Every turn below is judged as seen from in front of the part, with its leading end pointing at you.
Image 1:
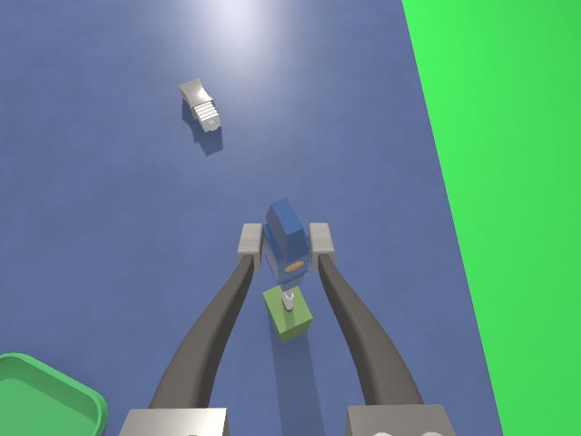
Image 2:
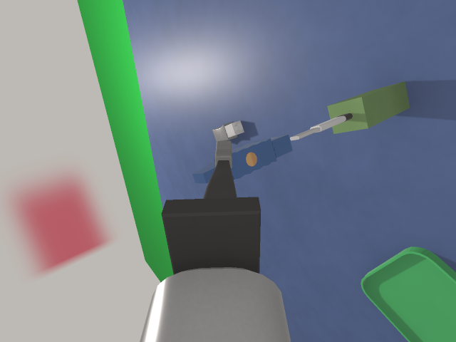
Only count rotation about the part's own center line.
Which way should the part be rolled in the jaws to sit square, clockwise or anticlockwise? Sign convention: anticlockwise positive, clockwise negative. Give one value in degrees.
24
